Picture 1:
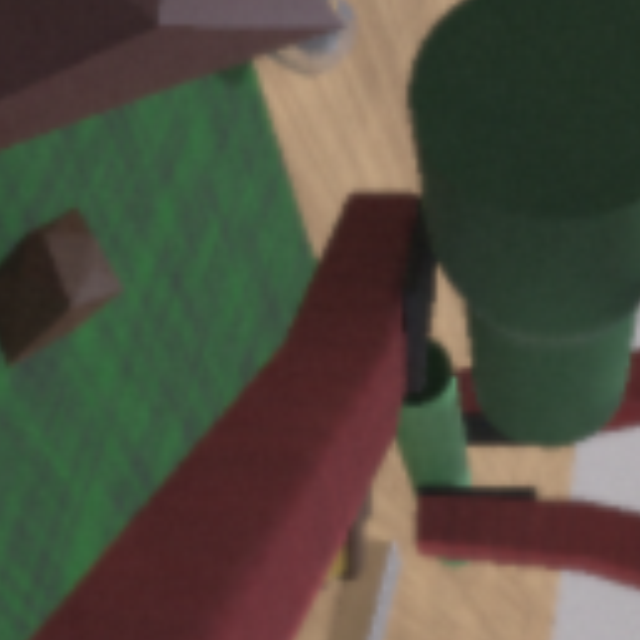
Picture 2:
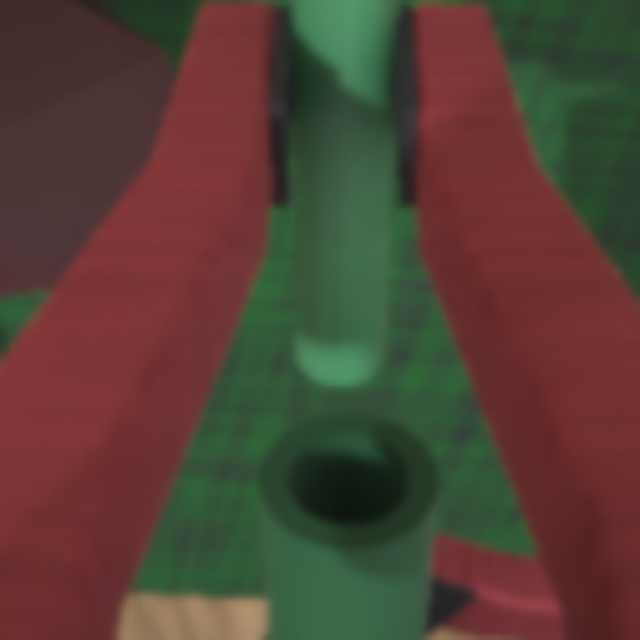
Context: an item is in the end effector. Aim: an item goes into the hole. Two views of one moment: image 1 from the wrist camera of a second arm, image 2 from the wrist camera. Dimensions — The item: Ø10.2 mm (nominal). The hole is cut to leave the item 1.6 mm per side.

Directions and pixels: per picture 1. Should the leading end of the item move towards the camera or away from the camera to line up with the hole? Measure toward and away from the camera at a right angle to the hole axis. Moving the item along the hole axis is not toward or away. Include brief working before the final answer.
Picture 1: tip at (414, 369), hole at (549, 376)
Picture 2: tip at (340, 355), hole at (349, 478)
Let g be the gap along the axis, d the offset away from picture 1's camera, and s the offset to the right in picture 1
s ≈ -17.3 mm
In picture 1 it looks -0.2 mm out along the axis: 0.37 g - 0.92 d - 0.13 s = -0.2
In picture 2 it looks 14.6 mm out along the axis: 0.64 g + 0.09 d - 0.76 s = 14.6
Solving: g = 1.8 mm, d = 3.4 mm
=> Towards
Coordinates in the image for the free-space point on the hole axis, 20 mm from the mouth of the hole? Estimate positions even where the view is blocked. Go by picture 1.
(547, 426)
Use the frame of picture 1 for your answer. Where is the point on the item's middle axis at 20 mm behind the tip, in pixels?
(426, 421)
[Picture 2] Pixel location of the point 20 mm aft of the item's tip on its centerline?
(342, 224)
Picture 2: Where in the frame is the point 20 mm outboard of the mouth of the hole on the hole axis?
(351, 349)
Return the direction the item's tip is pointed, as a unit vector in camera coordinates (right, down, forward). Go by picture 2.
[-0.01, 0.85, 0.53]
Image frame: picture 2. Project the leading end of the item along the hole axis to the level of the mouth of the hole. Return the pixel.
(340, 365)
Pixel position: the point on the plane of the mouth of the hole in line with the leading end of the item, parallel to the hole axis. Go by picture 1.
(413, 364)
